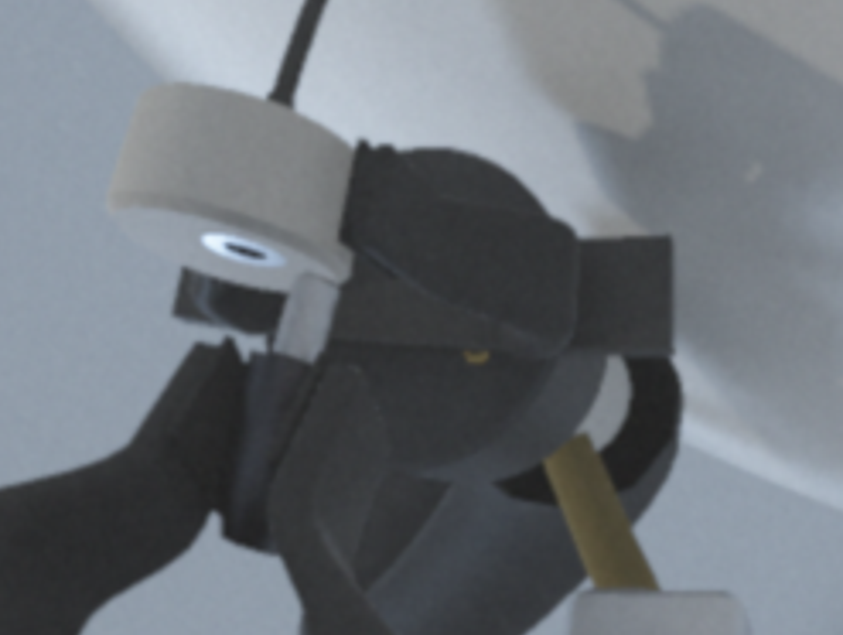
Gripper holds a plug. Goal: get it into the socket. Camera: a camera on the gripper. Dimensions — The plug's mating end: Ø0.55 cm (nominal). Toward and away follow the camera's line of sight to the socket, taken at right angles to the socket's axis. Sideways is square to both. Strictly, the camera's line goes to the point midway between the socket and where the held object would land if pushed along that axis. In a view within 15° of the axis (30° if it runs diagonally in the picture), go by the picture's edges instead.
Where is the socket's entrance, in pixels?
(244, 251)
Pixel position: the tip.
(319, 278)
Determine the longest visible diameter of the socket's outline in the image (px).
47
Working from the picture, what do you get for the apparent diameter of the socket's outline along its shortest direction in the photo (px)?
11
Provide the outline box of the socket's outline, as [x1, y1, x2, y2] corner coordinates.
[222, 242, 267, 259]
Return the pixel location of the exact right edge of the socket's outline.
(267, 257)
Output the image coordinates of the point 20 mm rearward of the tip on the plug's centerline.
(274, 441)
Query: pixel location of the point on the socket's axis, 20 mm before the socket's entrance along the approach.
(217, 406)
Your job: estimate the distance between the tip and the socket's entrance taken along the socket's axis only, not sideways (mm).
3.0
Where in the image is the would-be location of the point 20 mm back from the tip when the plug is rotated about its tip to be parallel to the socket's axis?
(295, 447)
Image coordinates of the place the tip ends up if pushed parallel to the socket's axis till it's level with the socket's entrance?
(323, 254)
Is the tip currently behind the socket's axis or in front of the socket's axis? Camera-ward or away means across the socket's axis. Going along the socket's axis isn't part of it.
In front
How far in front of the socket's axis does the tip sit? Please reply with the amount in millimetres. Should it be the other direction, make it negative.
8.6
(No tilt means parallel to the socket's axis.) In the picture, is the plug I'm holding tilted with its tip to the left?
No
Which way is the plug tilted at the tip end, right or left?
Right
